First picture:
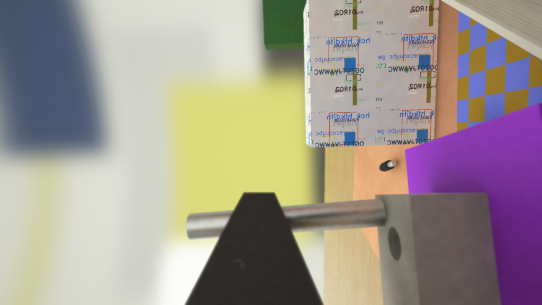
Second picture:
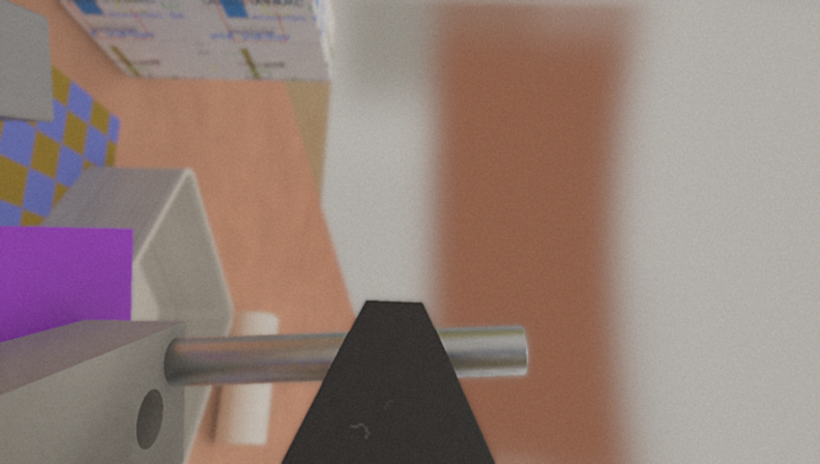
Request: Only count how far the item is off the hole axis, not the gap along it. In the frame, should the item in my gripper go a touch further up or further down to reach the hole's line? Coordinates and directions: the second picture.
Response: down
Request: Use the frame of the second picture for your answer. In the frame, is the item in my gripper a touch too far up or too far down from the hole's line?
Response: up
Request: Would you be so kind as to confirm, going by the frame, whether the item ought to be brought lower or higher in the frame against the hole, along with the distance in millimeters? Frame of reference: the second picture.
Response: Lower, 9.6 mm
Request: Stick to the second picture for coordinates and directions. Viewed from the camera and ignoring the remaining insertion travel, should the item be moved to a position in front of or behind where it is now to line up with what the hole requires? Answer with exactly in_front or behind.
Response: in_front
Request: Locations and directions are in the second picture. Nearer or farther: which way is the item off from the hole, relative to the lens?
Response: Farther
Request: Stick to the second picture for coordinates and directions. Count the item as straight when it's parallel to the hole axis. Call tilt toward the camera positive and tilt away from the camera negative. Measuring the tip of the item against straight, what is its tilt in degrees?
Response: -3.8°
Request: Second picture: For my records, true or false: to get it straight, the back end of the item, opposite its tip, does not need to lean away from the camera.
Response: False
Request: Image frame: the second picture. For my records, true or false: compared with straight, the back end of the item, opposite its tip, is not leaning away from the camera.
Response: True
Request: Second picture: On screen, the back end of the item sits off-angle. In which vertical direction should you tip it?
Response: Down
